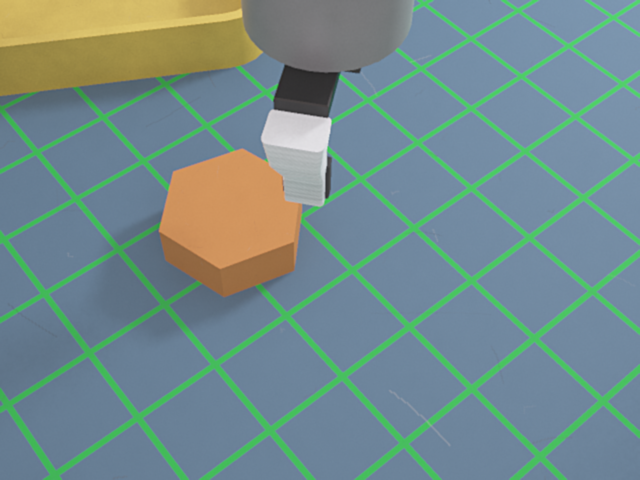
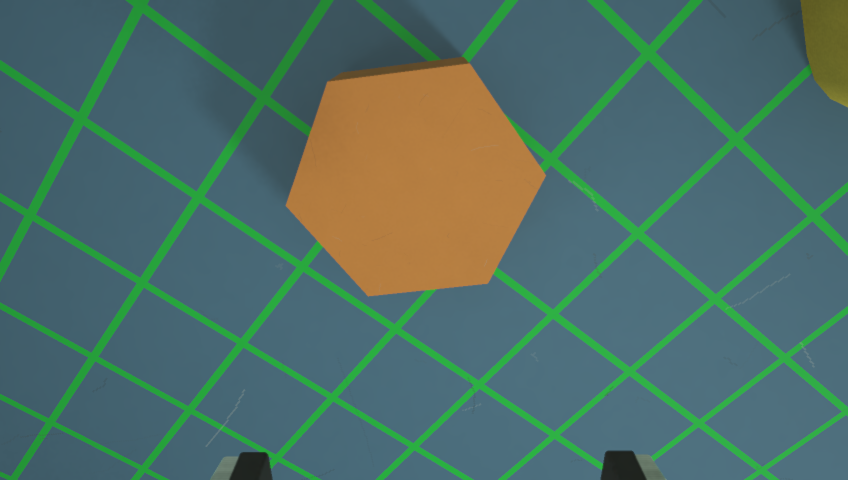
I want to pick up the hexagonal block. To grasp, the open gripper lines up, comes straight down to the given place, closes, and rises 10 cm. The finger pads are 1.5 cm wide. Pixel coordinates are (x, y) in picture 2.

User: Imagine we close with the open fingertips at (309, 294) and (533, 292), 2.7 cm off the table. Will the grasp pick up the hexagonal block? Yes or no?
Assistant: No
